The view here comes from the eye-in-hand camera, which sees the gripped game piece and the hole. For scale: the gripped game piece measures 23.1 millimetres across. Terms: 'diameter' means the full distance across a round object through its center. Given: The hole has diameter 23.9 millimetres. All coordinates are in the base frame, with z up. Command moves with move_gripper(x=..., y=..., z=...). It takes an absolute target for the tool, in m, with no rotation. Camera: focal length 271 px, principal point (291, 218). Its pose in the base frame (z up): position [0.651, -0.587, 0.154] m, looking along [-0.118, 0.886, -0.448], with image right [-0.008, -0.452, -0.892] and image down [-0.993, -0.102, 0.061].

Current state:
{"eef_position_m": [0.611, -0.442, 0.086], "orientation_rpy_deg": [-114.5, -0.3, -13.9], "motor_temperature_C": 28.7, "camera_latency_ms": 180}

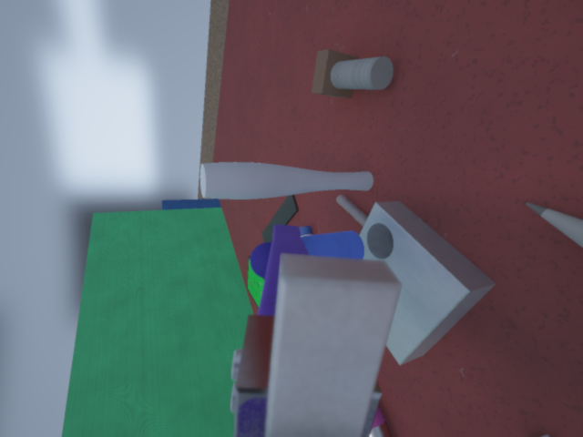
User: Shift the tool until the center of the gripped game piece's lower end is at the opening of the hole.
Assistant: move_gripper(x=0.616, y=-0.451, z=0.071)
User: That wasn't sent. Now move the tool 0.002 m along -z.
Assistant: move_gripper(x=0.611, y=-0.442, z=0.084)
